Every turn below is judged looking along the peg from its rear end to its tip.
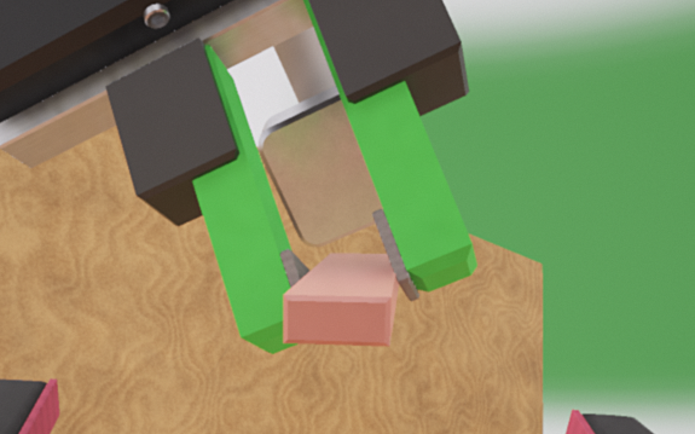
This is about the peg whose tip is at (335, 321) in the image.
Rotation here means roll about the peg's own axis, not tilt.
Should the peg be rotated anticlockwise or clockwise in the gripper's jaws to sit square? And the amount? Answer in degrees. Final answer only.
Clockwise, 24°

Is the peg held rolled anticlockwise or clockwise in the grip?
Anticlockwise
